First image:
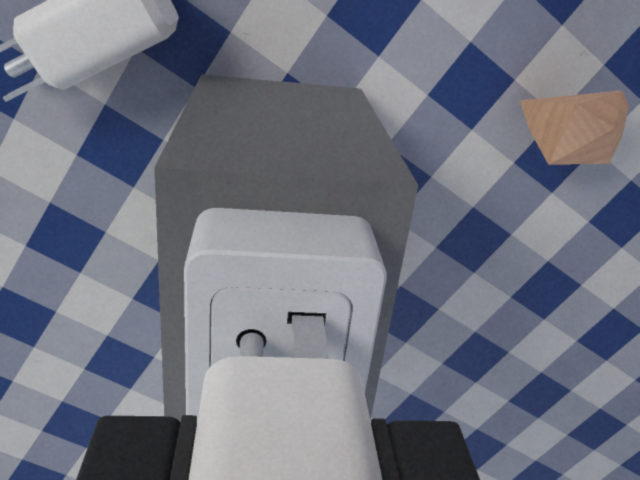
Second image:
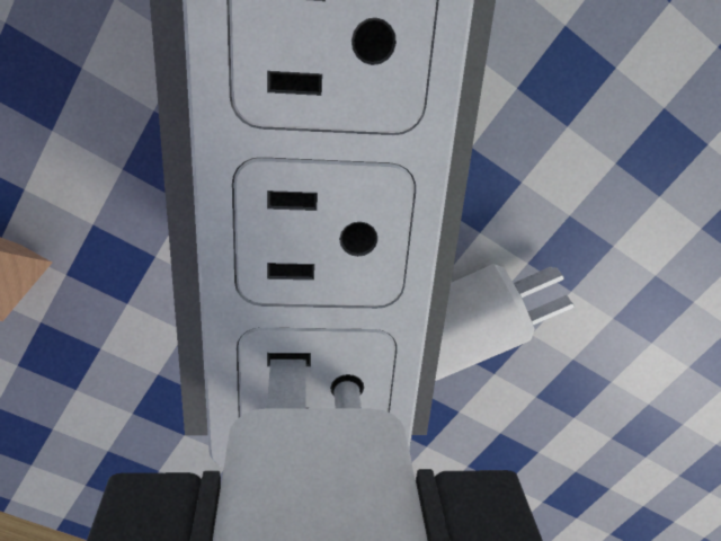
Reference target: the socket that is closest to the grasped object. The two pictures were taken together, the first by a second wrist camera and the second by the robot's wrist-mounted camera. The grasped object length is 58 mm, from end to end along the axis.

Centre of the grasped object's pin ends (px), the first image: x=280, y=341
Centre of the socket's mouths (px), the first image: x=279, y=342
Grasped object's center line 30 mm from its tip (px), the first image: x=282, y=459
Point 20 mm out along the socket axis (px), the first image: x=280, y=413
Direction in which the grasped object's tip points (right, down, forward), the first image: [-0.08, -0.48, 0.88]
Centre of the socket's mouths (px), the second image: x=316, y=387
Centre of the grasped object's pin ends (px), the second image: x=315, y=389
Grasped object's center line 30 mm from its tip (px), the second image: x=318, y=523
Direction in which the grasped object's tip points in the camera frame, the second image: [-0.08, -0.48, 0.88]
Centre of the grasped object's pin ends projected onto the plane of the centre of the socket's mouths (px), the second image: x=315, y=388
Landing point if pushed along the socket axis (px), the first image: x=280, y=340

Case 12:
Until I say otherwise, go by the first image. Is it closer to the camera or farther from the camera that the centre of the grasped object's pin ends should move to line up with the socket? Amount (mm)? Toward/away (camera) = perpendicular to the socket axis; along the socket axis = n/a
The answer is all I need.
0 mm

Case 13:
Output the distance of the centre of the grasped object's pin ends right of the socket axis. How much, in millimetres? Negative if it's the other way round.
0

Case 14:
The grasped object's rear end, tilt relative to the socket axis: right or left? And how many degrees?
0°
